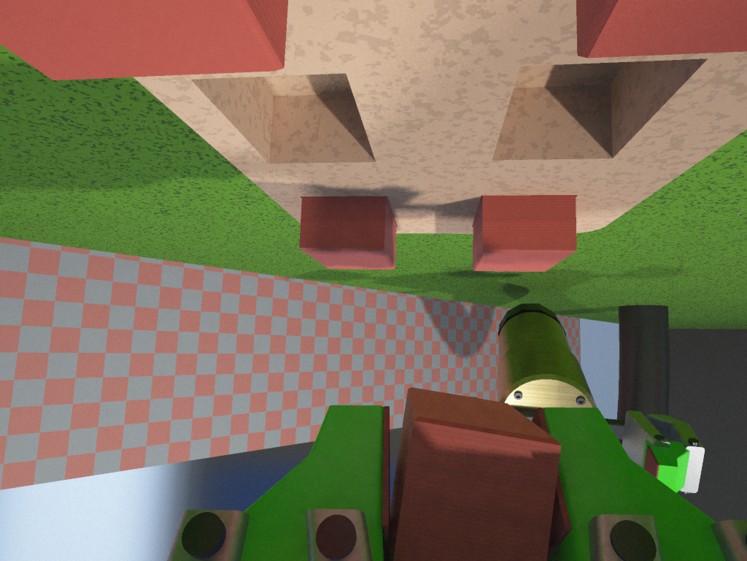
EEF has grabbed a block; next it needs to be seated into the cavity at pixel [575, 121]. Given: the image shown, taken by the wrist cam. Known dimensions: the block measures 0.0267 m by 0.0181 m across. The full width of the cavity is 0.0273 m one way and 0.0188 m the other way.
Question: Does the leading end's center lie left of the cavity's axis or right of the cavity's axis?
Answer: left
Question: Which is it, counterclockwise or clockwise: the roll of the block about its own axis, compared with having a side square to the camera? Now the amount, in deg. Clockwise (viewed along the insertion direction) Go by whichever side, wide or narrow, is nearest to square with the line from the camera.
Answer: 10.2° clockwise
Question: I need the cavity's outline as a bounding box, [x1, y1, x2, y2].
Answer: [491, 58, 708, 160]
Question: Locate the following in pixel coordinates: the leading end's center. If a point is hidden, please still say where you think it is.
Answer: (470, 408)
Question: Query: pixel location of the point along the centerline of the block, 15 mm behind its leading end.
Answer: (456, 510)
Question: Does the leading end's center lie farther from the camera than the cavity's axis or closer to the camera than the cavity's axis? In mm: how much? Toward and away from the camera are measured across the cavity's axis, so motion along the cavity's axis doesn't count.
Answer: 9 mm farther
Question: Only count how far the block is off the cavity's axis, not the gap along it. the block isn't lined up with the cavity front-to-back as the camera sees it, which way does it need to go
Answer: forward, toward the camera
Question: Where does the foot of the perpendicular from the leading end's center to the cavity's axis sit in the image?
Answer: (581, 426)
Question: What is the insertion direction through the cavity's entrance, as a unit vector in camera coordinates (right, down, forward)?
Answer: [0.03, -0.99, 0.12]
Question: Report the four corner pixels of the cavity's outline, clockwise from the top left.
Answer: (520, 66), (708, 58), (612, 158), (491, 160)
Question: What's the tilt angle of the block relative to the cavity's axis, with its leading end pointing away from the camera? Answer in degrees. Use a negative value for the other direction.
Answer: -0.8
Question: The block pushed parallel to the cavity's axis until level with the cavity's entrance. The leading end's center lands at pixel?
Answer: (472, 155)
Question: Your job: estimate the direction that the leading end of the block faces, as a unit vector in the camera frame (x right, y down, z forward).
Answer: [0.16, -0.99, 0.07]
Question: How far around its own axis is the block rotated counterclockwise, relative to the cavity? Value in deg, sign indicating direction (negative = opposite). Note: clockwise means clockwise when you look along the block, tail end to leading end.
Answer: -5.2
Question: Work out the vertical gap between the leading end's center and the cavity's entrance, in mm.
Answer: 40
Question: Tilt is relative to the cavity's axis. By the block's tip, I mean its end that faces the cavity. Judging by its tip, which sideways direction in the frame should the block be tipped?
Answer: Left
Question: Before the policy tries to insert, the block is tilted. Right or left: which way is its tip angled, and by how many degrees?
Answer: Right, 7.6 degrees
